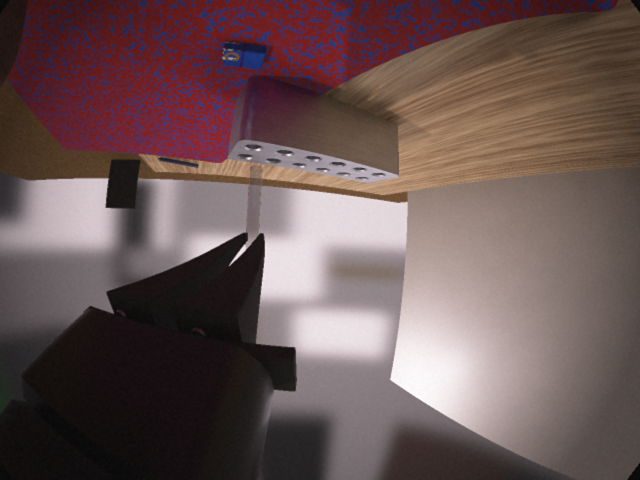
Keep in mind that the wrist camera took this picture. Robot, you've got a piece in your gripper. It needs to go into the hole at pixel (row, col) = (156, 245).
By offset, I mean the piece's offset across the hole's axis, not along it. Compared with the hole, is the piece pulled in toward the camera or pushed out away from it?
Pushed out

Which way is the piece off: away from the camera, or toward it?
away

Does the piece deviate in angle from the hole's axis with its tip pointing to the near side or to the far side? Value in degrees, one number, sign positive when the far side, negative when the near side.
+10

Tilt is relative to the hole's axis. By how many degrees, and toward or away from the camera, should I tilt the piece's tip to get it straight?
10 degrees, toward the camera.

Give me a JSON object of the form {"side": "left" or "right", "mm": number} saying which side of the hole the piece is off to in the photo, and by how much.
{"side": "right", "mm": 10}

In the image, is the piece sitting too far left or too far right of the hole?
Right
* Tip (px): x=256, y=167
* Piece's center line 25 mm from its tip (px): x=254, y=195
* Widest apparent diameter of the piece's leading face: 11 px
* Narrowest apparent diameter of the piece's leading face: 5 px
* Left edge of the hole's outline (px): x=237, y=156
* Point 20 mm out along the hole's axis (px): x=242, y=181
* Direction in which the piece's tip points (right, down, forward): [-0.01, -0.99, 0.15]
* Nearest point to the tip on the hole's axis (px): x=244, y=161
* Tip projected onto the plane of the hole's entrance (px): x=256, y=162
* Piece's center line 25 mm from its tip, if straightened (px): x=254, y=197
